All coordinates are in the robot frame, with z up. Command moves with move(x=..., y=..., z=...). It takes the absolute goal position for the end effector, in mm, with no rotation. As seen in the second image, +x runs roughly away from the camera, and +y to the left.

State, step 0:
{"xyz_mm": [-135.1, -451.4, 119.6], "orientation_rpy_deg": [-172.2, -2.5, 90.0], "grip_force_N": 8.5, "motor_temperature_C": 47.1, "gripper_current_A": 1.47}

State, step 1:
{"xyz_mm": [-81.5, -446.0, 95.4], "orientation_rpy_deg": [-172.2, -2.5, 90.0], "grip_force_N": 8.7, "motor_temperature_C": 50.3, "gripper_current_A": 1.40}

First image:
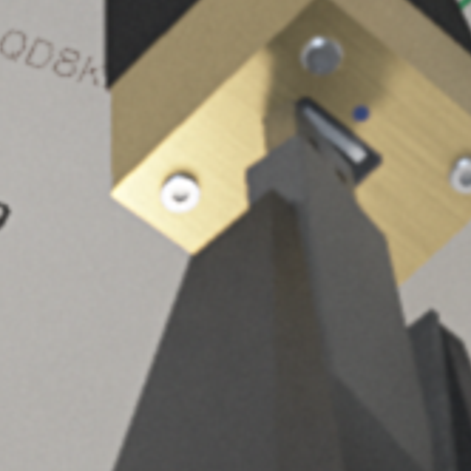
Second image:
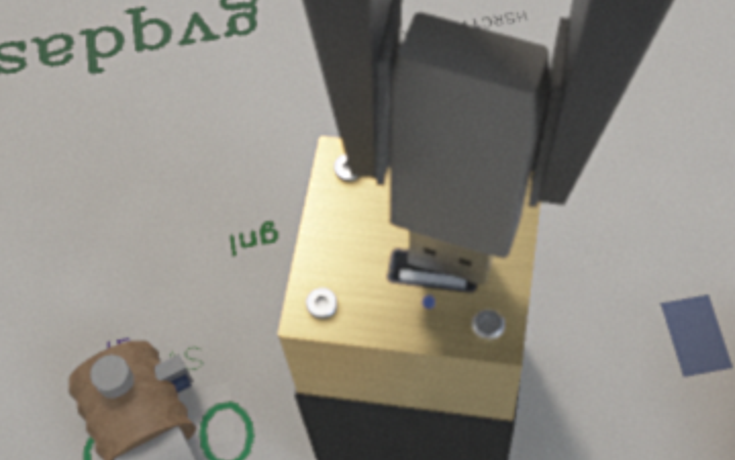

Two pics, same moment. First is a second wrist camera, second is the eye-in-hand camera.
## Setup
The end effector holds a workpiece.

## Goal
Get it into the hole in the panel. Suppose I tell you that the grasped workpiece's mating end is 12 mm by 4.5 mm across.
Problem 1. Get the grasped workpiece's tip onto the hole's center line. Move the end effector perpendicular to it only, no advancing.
move(x=-82.9, y=-443.7, z=95.4)
